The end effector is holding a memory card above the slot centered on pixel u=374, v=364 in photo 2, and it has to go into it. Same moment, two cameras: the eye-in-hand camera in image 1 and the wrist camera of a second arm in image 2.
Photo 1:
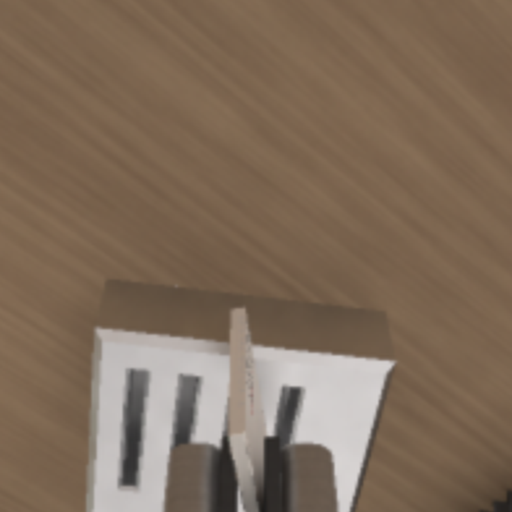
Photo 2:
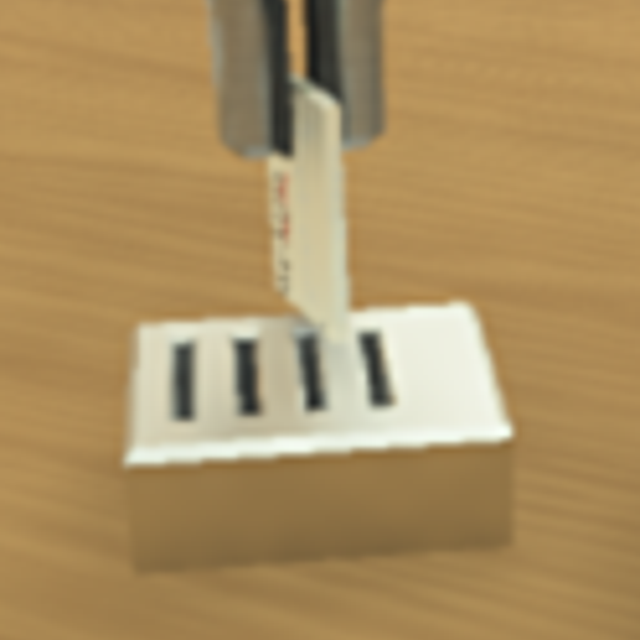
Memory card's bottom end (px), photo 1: (250, 375)
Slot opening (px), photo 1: (281, 448)
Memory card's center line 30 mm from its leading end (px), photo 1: (251, 499)
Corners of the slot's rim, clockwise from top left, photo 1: (285, 388), (301, 390), (278, 503), (263, 502)
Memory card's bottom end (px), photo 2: (311, 314)
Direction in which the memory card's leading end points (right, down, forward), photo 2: [0.02, 0.94, 0.34]
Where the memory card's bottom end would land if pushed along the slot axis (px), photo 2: (312, 321)
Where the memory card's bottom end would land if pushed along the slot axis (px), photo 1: (250, 371)
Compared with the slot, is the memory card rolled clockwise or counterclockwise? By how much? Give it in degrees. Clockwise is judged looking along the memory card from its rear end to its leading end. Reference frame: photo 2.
Counterclockwise, 16°
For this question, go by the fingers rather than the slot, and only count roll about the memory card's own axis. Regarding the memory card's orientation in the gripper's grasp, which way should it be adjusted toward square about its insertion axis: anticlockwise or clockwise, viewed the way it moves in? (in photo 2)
Clockwise
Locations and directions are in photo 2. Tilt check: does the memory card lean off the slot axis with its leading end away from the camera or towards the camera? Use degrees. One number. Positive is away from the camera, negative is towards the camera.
-3
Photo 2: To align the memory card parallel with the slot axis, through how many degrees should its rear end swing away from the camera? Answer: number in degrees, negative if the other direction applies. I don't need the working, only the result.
-3
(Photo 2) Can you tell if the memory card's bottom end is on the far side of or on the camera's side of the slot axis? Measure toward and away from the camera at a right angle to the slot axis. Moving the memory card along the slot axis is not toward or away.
Far side
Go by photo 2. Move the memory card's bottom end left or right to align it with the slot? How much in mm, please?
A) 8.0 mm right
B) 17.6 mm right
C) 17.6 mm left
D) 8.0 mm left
A
